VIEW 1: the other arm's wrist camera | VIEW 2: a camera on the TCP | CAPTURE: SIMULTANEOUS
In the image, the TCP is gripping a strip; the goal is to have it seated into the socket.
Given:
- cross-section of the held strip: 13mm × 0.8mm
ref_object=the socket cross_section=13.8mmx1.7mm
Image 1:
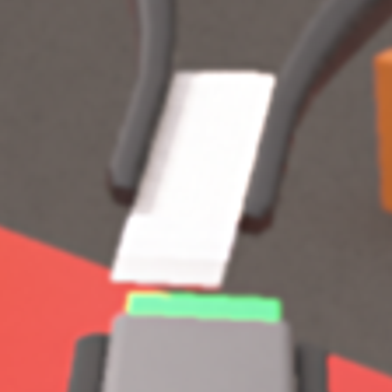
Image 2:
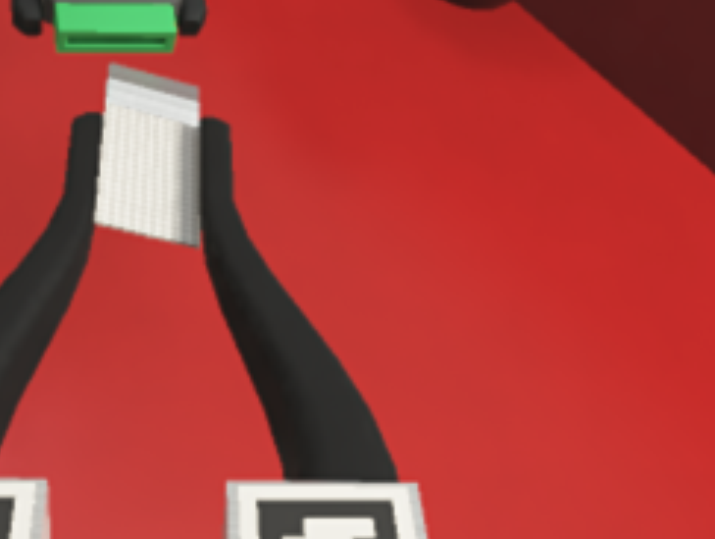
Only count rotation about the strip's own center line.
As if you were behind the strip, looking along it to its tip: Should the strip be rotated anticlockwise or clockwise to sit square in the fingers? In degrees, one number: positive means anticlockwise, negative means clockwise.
15
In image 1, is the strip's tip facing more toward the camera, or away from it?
toward
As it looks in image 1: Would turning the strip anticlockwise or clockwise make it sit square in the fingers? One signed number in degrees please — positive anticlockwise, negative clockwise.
-15
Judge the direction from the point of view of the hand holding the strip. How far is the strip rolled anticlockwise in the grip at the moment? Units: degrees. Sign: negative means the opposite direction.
-15
